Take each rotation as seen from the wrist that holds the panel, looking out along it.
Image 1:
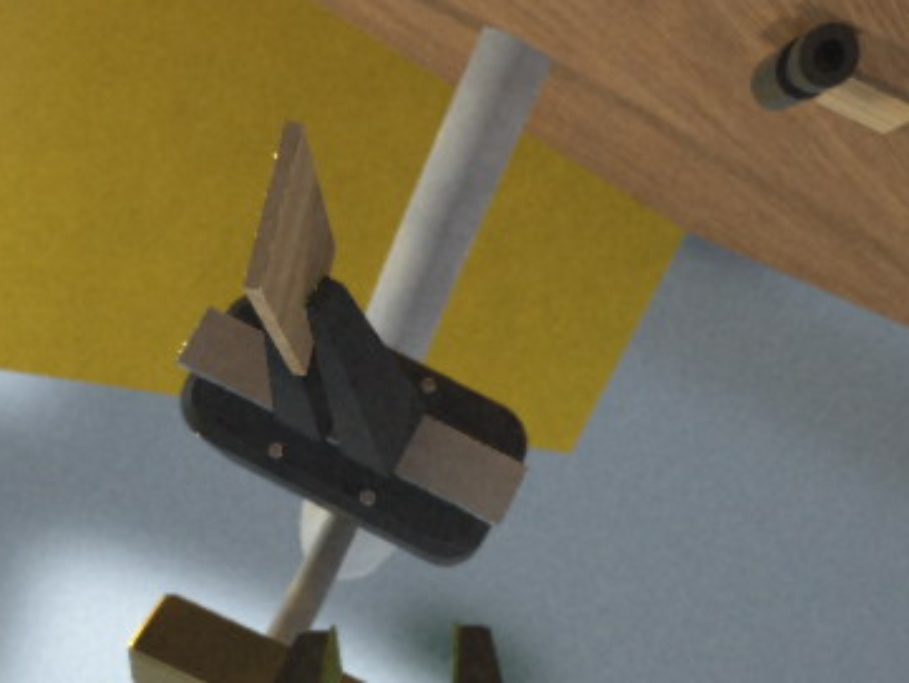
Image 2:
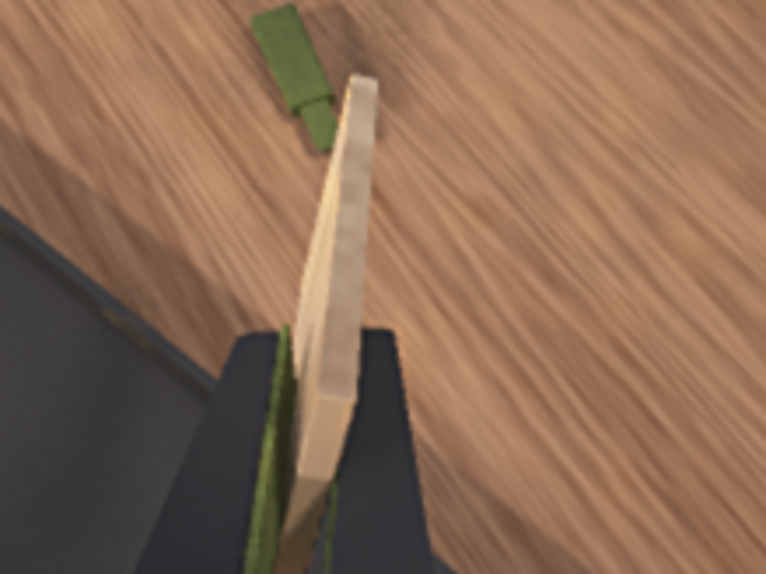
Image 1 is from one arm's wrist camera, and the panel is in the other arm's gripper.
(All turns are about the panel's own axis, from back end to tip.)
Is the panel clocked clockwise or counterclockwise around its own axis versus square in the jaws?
Clockwise
